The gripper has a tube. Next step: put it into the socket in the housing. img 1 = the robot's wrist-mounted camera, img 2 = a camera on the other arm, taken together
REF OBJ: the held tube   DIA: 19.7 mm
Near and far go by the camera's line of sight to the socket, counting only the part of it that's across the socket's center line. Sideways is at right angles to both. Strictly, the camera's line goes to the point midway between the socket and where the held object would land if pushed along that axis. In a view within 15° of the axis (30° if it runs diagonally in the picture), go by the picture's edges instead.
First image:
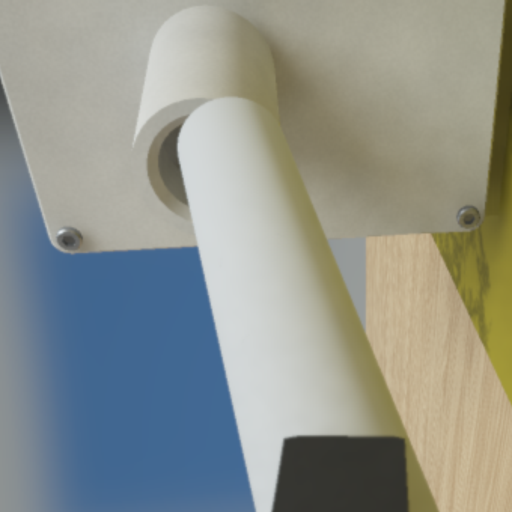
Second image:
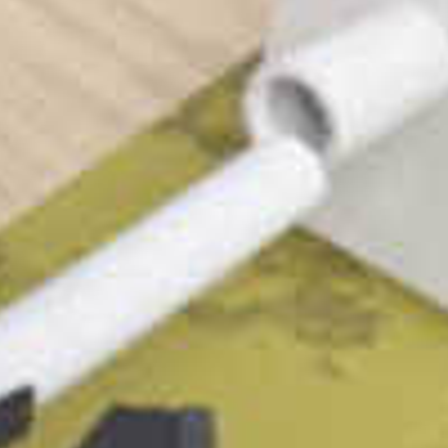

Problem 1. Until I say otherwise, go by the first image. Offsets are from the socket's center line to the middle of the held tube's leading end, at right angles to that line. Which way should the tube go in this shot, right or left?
It should go left.
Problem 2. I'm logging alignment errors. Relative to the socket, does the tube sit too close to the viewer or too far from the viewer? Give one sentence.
It sits too close to the viewer.
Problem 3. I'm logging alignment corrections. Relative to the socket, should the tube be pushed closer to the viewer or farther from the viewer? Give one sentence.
It should be pushed farther from the viewer.
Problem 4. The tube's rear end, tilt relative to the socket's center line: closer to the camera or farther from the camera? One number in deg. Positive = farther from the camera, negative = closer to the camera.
0
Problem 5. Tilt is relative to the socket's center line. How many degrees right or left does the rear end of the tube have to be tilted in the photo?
8° left.
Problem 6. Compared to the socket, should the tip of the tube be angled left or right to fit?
Right.
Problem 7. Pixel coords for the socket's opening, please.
(209, 171)
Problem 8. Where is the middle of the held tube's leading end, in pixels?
(232, 149)
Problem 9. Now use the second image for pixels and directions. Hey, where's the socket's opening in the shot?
(291, 121)
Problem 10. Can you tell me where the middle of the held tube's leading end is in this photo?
(292, 171)
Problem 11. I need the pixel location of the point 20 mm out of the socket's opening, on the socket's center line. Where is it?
(237, 150)
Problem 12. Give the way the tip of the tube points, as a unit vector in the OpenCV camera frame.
[0.67, -0.35, 0.66]
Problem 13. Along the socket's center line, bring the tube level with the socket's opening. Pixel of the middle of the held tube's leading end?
(316, 156)
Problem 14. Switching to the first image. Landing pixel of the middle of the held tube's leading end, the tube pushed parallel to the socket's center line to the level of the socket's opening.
(232, 127)
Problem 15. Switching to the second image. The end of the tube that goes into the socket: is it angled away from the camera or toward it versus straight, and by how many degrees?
Toward the camera, 7°
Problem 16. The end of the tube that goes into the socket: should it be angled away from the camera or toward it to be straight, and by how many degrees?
Away from the camera, 7°
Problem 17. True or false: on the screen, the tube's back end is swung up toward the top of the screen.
False
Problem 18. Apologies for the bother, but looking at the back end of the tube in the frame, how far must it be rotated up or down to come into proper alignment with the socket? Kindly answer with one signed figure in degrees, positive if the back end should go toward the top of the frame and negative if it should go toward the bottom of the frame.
+4°
